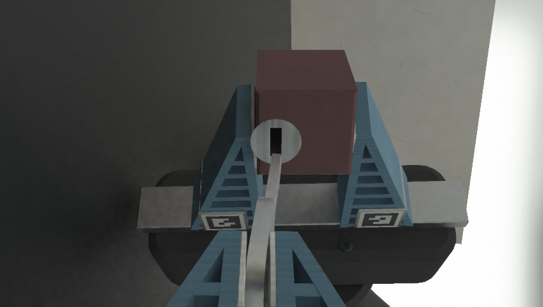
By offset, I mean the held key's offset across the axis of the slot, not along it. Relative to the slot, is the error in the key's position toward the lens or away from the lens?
Away from the lens
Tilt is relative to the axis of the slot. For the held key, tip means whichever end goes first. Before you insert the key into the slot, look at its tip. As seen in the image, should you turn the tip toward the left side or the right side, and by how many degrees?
The left side, 5 degrees
